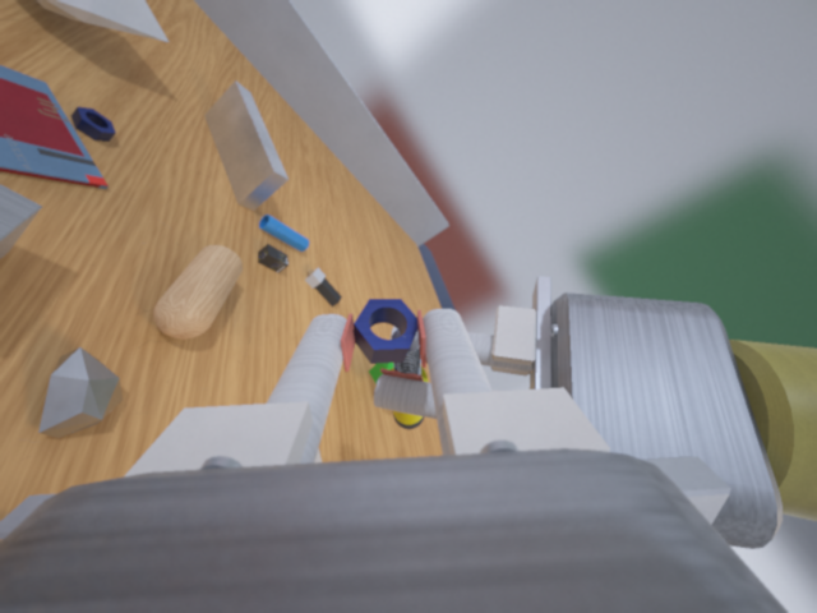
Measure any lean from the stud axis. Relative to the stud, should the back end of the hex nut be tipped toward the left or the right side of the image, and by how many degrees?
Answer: Toward the left side, 12.0 degrees

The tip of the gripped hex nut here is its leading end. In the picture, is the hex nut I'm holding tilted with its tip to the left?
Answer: Yes

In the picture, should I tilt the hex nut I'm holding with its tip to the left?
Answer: No

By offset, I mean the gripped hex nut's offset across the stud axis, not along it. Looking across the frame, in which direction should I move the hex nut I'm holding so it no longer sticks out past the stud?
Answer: To the right.

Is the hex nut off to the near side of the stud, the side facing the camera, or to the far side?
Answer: near

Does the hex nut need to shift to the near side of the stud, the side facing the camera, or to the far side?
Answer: far

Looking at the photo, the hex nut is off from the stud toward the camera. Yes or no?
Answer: Yes
